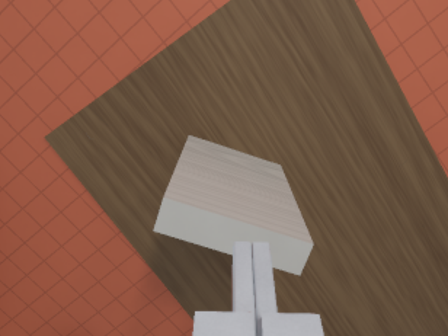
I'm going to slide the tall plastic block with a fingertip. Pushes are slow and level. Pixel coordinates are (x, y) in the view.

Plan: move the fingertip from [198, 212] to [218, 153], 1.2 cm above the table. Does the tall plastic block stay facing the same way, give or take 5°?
No.
